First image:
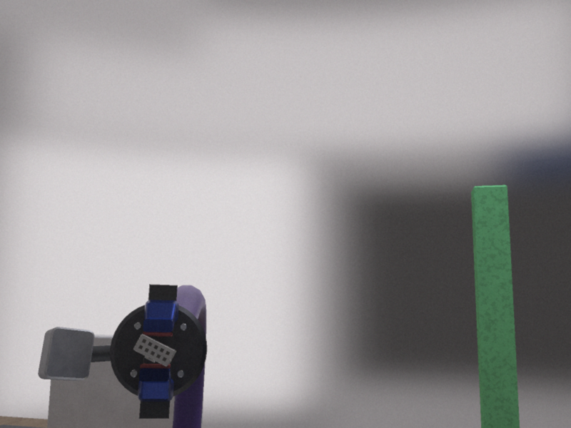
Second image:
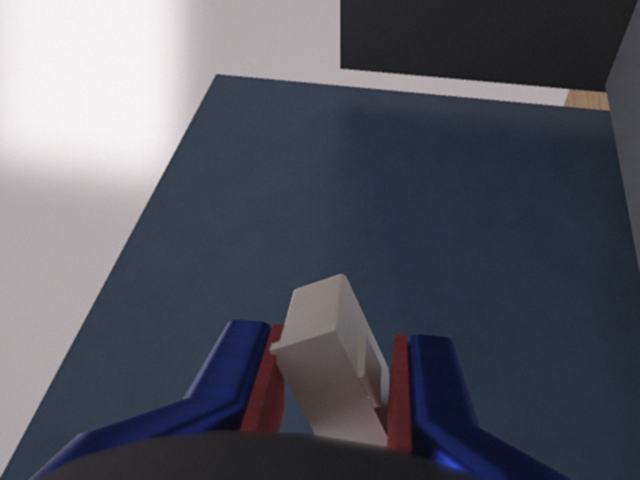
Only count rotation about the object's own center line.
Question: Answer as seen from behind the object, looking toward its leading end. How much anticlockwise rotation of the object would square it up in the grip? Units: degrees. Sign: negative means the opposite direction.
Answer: -25
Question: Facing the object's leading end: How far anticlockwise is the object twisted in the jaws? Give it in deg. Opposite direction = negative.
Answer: -25
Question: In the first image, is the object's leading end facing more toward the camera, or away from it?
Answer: Toward
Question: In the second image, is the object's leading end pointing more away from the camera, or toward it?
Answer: Away
